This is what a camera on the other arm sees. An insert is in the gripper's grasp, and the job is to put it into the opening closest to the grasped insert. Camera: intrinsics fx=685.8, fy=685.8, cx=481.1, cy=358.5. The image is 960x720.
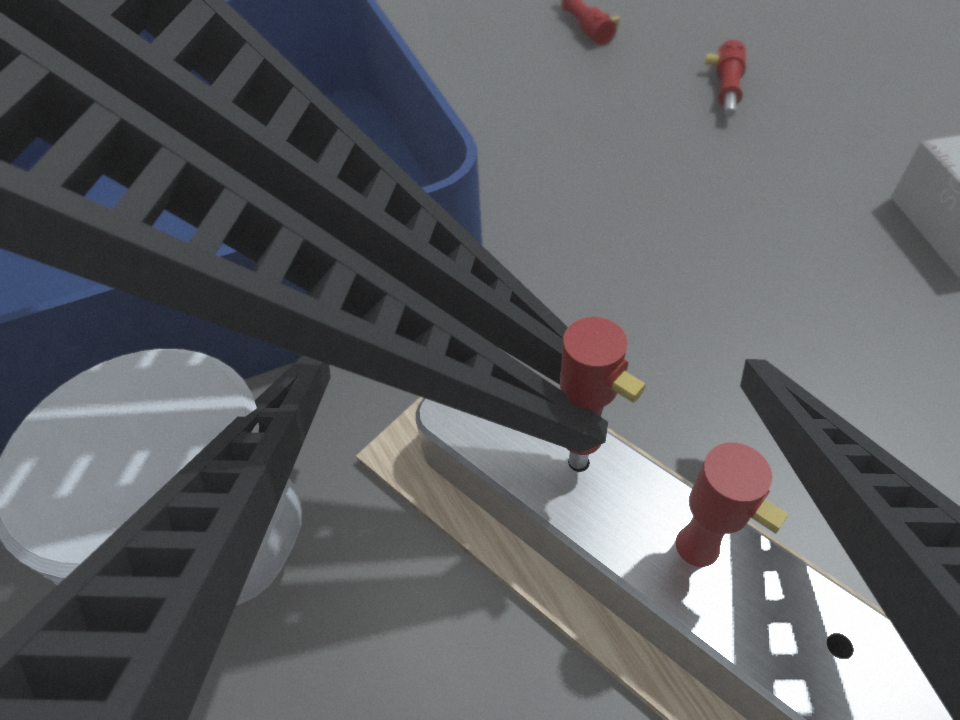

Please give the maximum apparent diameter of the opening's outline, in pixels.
22
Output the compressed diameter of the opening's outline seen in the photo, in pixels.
19
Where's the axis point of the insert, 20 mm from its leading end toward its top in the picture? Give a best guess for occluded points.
(585, 408)
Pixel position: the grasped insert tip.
(578, 460)
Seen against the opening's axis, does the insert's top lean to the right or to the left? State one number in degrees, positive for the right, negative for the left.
0
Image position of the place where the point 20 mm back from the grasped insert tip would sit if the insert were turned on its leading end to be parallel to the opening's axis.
(585, 408)
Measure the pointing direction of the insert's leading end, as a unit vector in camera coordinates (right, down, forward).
[0.04, 0.60, 0.80]
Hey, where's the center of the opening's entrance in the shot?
(578, 462)
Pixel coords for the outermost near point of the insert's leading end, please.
(576, 469)
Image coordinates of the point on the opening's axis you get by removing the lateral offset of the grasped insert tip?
(579, 461)
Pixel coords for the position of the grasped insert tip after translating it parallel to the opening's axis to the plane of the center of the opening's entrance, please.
(578, 461)
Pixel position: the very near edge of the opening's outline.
(577, 471)
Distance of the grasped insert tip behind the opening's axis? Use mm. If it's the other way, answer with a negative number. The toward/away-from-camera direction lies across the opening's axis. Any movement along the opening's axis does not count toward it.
0.1
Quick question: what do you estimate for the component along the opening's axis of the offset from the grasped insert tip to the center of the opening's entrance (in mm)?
0.4
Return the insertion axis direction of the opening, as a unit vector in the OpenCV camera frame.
[0.04, 0.60, 0.80]
